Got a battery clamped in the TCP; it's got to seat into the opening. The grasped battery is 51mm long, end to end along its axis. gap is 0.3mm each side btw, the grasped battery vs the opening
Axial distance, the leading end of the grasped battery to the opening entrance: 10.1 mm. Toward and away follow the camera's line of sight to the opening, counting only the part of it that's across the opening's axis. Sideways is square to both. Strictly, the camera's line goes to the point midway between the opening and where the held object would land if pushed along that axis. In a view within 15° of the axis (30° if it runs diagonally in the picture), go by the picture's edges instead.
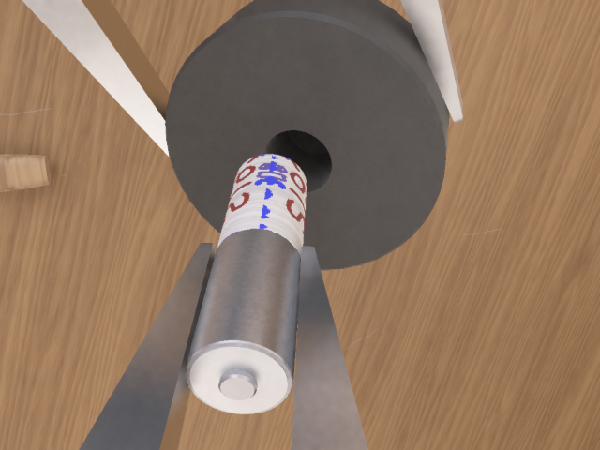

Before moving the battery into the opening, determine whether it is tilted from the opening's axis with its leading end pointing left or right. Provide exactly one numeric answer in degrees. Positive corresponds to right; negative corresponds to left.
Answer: -9.8

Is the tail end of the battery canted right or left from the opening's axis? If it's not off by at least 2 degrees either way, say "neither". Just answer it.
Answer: right

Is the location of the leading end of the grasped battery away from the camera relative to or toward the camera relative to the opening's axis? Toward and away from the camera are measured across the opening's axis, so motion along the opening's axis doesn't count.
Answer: away

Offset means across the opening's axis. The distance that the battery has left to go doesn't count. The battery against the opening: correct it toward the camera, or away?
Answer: toward the camera

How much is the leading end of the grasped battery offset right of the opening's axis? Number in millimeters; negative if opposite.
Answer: -2.7

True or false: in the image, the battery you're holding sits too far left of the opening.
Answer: True

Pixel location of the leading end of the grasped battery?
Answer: [271, 184]

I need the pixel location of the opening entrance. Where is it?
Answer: [297, 162]

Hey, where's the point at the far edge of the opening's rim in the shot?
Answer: [283, 188]

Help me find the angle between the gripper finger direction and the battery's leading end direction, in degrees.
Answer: 1.3 degrees

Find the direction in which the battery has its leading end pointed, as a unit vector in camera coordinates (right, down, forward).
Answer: [0.05, -0.57, 0.82]

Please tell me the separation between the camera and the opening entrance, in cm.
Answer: 12.8 cm

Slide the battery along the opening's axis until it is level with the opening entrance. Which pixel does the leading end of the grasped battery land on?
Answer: [283, 161]

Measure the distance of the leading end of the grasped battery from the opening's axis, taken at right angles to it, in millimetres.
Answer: 2.9 mm
